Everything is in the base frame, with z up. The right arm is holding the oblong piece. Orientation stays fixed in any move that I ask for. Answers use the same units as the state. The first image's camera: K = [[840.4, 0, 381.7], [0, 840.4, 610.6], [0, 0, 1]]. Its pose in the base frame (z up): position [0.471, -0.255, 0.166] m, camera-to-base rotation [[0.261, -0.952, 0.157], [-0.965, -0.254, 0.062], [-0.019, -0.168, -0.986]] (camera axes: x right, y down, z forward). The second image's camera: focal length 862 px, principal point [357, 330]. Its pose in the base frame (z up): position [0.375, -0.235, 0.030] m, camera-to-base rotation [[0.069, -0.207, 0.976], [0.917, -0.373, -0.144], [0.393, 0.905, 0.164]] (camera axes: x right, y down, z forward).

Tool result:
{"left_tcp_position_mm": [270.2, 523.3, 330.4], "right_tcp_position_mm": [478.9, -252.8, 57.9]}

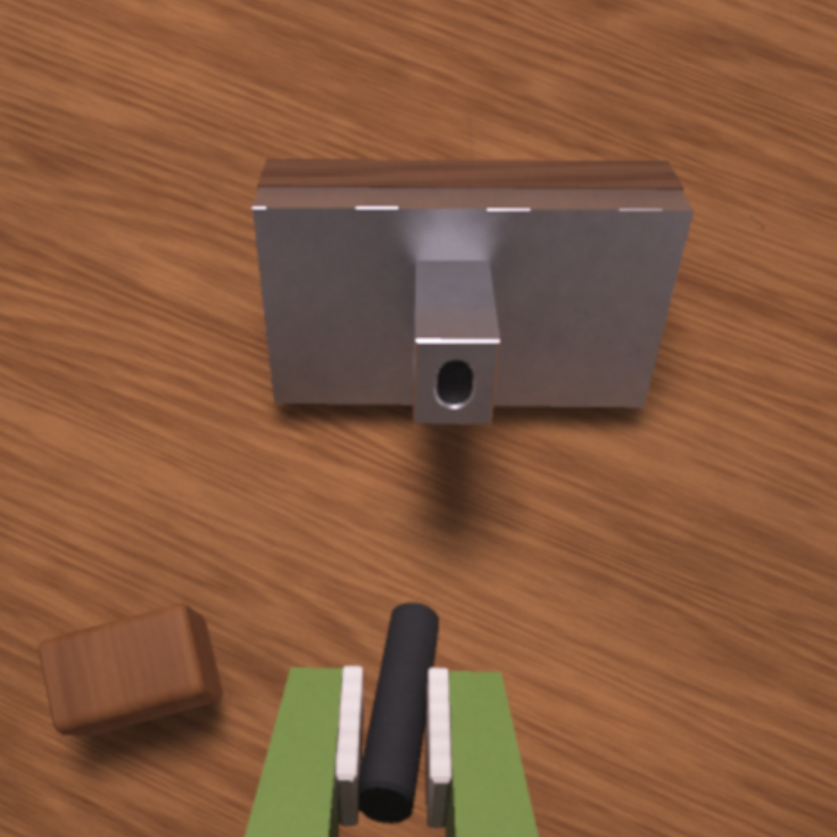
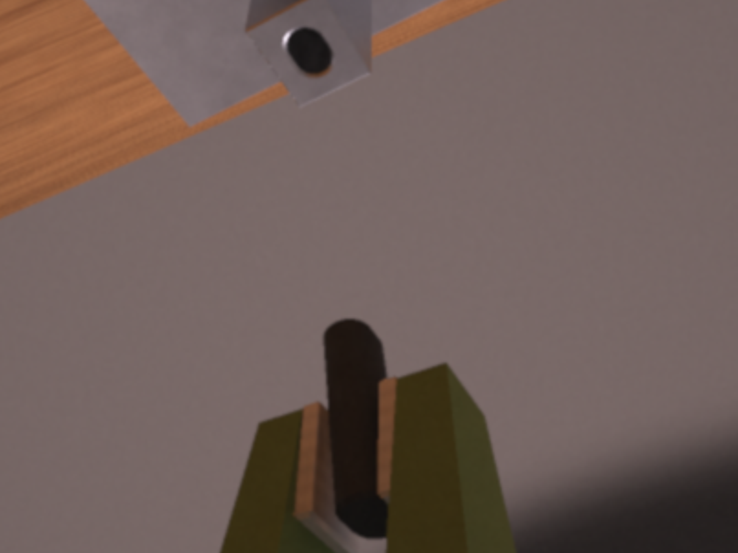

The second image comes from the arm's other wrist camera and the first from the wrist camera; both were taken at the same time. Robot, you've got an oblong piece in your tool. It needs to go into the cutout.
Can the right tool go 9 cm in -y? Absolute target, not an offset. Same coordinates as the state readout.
[478.9, -342.8, 57.9]
